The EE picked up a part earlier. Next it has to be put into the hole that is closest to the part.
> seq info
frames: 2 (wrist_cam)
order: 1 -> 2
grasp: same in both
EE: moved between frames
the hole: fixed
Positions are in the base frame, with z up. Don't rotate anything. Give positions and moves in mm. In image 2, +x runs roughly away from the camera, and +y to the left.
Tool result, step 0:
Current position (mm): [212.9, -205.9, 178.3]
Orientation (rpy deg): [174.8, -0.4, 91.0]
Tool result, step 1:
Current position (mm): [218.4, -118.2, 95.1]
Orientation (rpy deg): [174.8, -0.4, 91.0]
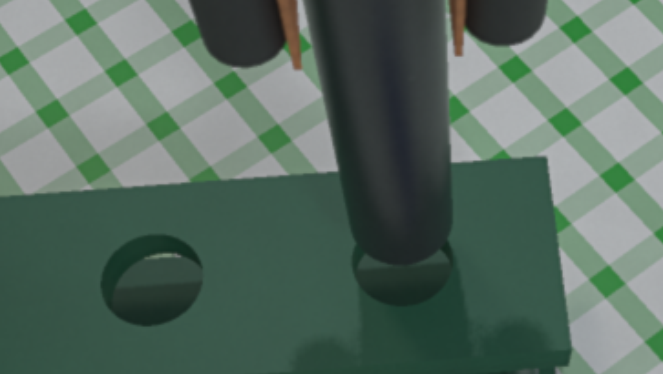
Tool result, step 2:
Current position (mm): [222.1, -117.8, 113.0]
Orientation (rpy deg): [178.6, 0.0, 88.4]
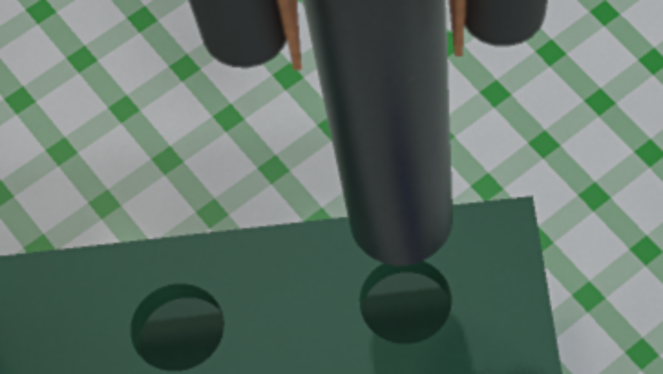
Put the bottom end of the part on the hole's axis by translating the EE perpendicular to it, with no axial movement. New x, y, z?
[220.6, -117.4, 113.0]
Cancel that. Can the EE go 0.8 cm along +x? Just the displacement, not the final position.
[8.0, 0.0, 0.0]
